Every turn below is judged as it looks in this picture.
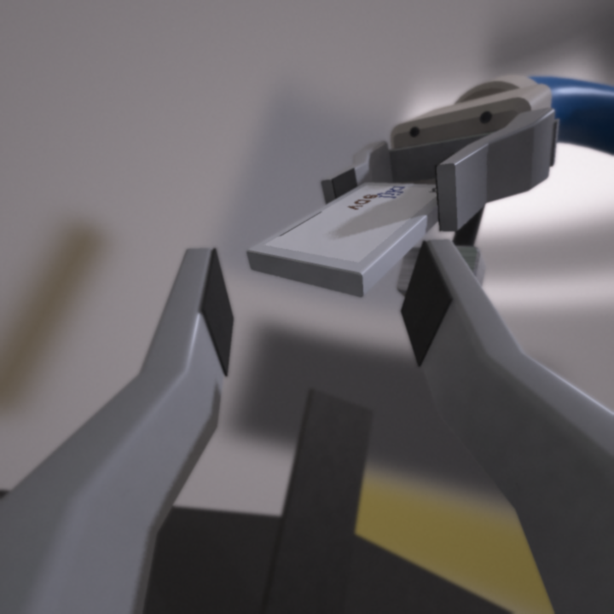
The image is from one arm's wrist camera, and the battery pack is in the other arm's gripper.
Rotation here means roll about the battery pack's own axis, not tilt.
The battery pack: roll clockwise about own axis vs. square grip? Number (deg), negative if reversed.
7.6
